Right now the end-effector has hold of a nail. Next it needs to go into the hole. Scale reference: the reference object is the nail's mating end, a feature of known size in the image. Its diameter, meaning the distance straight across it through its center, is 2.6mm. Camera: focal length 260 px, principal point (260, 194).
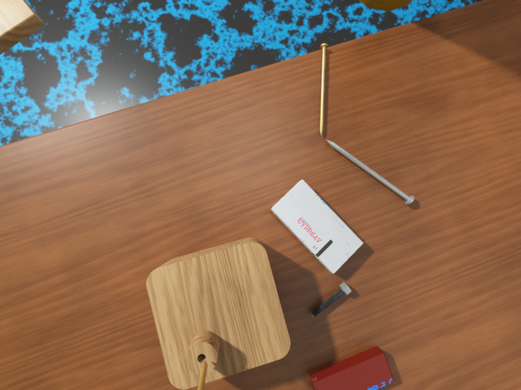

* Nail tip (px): (205, 361)
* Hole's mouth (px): (201, 358)
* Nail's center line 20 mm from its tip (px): (201, 386)
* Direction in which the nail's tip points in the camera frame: [-0.11, 0.08, 0.99]
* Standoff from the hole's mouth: 2.2 mm
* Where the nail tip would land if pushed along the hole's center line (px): (206, 358)
